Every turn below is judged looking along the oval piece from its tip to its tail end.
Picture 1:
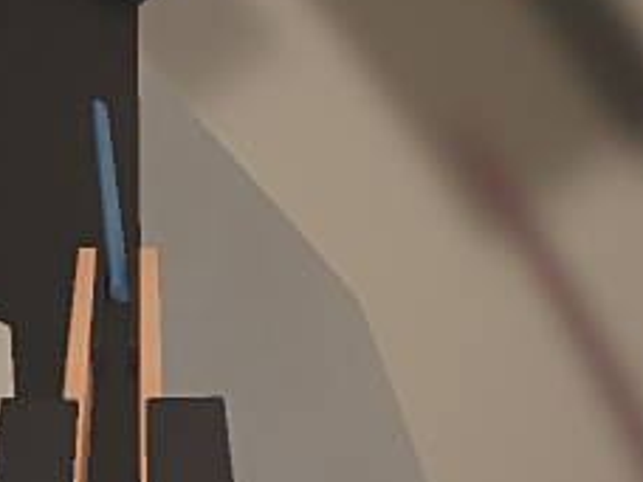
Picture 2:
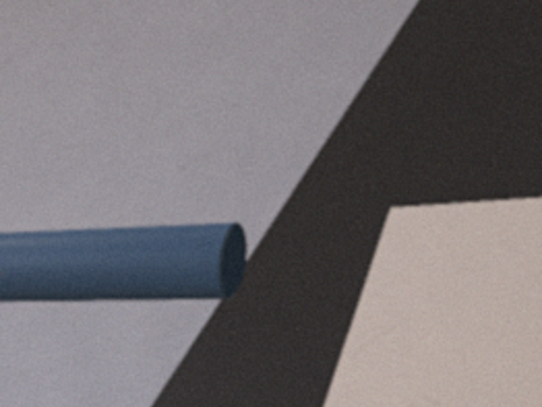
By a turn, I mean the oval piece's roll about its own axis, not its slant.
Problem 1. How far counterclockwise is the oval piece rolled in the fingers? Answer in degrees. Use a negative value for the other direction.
-20
